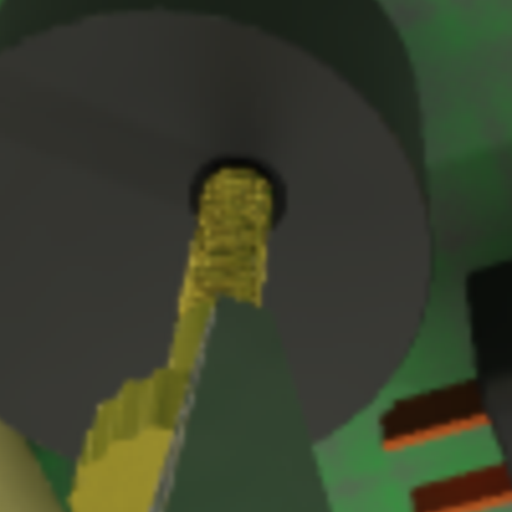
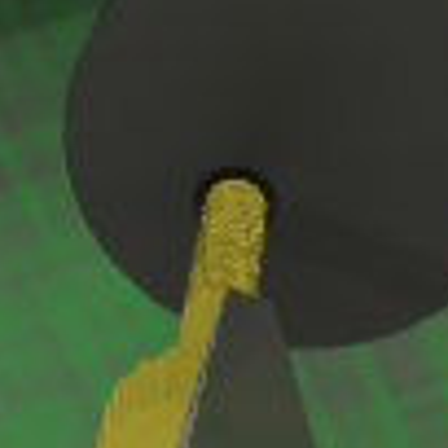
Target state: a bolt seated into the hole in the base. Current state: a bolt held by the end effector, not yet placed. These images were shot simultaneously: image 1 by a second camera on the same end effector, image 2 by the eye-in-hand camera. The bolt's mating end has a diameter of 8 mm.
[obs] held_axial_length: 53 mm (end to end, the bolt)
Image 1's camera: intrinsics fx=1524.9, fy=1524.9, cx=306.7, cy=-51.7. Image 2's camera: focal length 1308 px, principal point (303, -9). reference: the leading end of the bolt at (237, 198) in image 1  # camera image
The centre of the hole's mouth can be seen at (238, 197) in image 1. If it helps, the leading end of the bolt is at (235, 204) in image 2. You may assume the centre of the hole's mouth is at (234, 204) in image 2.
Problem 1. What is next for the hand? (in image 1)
It's lined up and straight, so push it straight in.
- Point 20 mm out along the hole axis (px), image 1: (223, 294)
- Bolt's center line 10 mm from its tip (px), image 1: (229, 244)
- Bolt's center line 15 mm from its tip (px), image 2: (226, 265)
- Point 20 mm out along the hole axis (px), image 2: (221, 287)
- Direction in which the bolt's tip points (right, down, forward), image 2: [0.03, -0.34, 0.94]
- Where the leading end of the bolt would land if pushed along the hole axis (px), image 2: (235, 204)
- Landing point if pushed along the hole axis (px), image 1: (237, 197)
